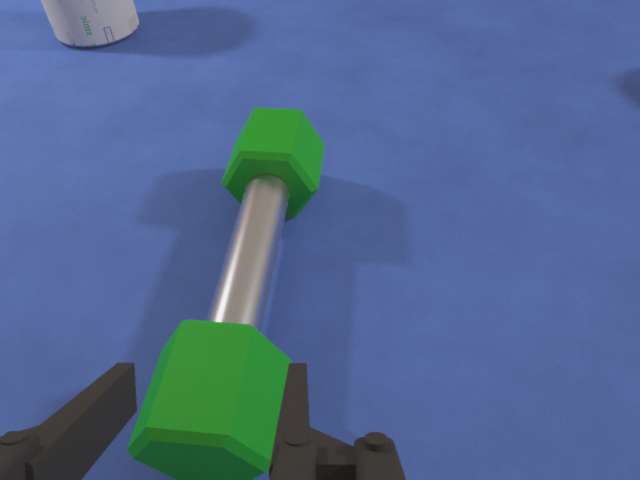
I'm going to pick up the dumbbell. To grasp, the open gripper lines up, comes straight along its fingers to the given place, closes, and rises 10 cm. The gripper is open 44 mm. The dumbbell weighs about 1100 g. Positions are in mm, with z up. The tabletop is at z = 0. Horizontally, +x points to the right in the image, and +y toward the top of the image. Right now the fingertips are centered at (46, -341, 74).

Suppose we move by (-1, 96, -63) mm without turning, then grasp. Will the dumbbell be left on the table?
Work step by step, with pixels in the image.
Open fingertips: (215, 267) and (301, 267)
Their height above the table: 11 mm
Way in: clear.
The fingers overlap it by 47 mm from their tips.
Width at the pads: 28 mm
Once gripped, the pads press on it about 20° from head-on.
Weight: about 1100 g
Center of mass: (251, 258)
The pads can hold that.
Answer: No

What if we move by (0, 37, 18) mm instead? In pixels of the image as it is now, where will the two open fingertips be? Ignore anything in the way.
(149, 250) and (290, 250)

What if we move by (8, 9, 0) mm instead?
(169, 357) and (316, 358)
